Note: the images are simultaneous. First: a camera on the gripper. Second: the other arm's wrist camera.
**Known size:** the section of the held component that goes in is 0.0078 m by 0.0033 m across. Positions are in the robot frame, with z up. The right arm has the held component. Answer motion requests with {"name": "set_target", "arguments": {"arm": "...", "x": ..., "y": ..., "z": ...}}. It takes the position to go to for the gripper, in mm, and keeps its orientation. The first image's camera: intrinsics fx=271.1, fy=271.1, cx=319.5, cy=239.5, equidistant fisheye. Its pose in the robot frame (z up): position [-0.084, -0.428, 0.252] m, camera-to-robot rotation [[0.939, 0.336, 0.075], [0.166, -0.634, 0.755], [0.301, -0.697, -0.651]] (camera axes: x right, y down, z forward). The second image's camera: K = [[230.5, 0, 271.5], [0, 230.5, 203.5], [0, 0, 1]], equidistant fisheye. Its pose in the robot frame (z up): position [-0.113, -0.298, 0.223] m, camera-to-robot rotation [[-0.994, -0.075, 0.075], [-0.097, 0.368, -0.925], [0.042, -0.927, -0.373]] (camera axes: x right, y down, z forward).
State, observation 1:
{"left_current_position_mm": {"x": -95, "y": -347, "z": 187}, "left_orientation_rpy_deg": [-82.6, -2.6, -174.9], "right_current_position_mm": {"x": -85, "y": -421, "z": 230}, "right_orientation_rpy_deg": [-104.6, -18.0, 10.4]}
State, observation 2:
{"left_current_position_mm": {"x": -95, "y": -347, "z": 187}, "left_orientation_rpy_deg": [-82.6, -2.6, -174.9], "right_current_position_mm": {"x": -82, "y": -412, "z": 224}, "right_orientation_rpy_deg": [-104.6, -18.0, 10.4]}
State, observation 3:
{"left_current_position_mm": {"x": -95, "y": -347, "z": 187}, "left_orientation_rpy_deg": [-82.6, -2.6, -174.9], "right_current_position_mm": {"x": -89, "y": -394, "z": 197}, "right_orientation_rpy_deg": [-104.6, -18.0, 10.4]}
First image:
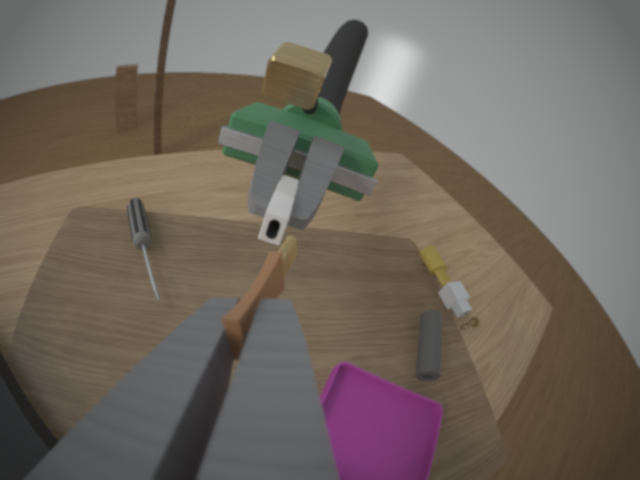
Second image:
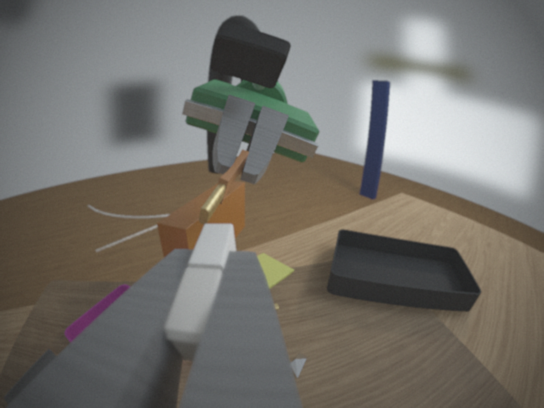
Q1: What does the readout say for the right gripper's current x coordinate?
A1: -89 mm
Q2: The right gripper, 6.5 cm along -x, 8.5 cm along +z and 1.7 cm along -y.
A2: {"name": "set_target", "arguments": {"arm": "right", "x": -154, "y": -411, "z": 282}}
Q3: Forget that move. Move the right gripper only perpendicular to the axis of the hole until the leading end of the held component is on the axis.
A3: {"name": "set_target", "arguments": {"arm": "right", "x": -97, "y": -395, "z": 195}}
